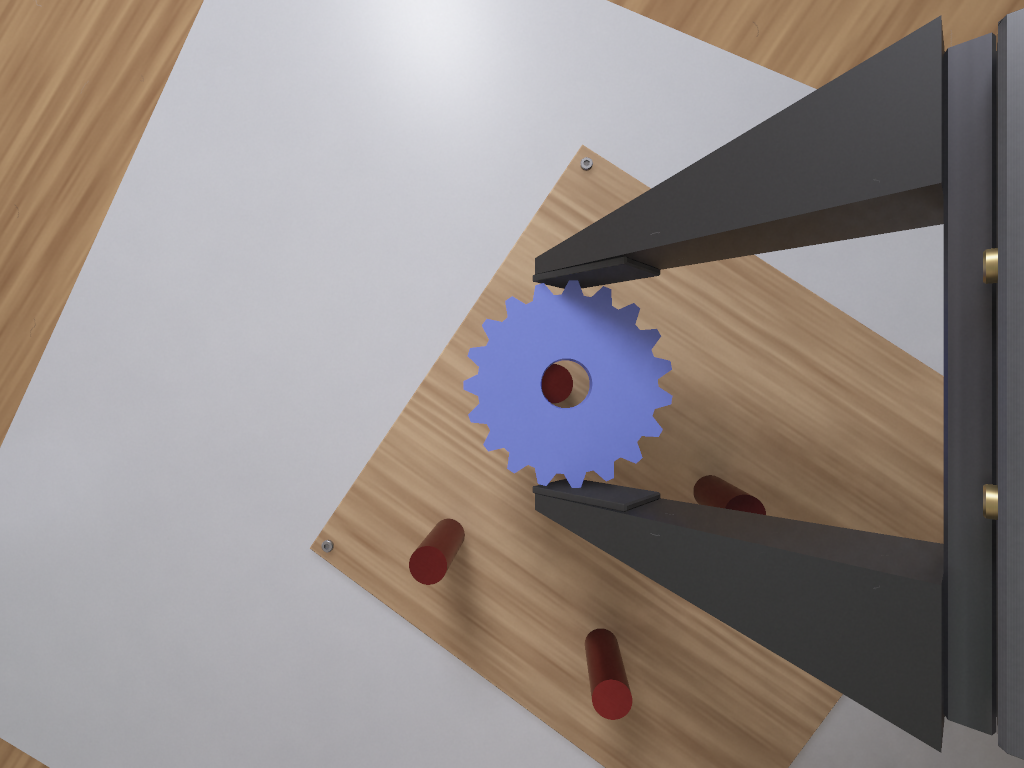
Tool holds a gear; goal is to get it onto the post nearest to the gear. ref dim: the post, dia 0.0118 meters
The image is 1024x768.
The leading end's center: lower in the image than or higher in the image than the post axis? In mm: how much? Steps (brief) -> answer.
Leading end at (565, 384), post at (553, 383)
Gap along the axis ≈ 2.1 mm
Pushed straight on, it lands at (565, 384)
Its miss has a component of 0.6 px down in the image
Scale that way ≈ 3.37 px/mm
Offset = 0.6 / 3.37 = 0.2 mm
=> Lower, 0.2 mm

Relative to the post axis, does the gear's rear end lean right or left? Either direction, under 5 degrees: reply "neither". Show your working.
Leading end at (565, 384)
10 mm back along its center line: (566, 383)
If it were straight, that would be at (566, 384)
The difference has a component of 0.3 px left
At about 3.7 px/mm, that's 0.3 / 3.7 = 0.1 mm
Its rear end leans asin(0.1 / 10) = 1° that way, so its leading end points right
=> neither

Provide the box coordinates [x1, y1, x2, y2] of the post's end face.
[533, 363, 573, 403]

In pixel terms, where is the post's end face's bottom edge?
(553, 403)

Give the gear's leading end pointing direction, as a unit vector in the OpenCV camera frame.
[0.09, 0.01, 1.00]

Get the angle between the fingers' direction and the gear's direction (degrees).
51 degrees
